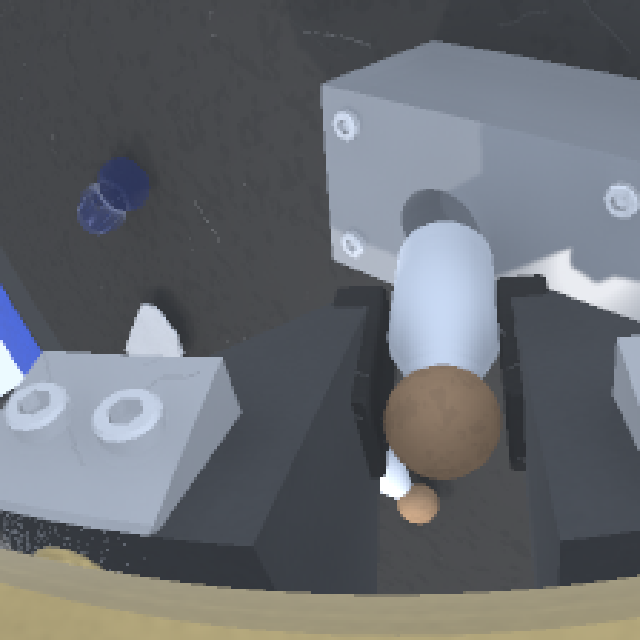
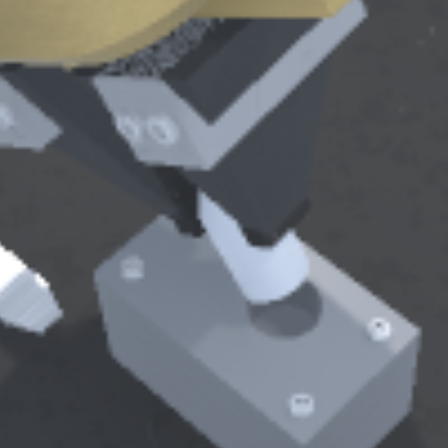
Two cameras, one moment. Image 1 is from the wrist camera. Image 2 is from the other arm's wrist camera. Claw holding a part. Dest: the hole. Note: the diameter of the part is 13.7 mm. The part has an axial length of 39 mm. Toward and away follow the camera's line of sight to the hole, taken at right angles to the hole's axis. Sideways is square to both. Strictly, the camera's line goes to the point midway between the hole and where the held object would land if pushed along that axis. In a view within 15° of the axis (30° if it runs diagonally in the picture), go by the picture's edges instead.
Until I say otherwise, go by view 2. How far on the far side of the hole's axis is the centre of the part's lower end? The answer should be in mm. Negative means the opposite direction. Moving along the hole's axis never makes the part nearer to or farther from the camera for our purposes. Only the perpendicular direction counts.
+4
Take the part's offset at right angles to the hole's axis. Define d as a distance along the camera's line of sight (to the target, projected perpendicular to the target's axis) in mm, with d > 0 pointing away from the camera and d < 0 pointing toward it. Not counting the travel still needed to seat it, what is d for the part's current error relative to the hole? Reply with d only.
4
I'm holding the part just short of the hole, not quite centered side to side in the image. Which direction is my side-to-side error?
Leftward.
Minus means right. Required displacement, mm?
-1 mm
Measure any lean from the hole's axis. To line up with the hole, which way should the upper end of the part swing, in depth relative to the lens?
Toward the lens
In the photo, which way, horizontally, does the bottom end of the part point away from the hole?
Right
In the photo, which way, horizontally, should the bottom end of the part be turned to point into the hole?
Left
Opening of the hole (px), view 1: (440, 232)
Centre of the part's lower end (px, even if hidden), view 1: (445, 261)
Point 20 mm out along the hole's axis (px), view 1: (357, 299)
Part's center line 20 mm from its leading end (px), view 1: (443, 347)
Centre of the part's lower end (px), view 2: (277, 279)
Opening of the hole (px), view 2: (284, 306)
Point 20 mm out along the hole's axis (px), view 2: (283, 245)
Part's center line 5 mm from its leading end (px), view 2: (266, 259)
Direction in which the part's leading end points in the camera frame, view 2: [0.41, 0.76, 0.50]
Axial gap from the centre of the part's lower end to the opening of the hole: 4 mm
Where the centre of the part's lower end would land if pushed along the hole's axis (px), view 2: (278, 290)
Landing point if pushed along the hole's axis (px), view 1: (459, 249)
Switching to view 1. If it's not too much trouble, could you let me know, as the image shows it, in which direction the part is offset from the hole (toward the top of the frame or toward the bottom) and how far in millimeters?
Toward the bottom of the frame, 4 mm
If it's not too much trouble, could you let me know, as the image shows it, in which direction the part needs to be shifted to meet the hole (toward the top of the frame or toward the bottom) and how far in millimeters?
Toward the top of the frame, 4 mm
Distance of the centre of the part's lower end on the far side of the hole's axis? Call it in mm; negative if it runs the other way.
-1
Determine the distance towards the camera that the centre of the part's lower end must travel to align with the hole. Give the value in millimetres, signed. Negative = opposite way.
-1
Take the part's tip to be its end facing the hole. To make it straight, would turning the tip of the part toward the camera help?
Yes
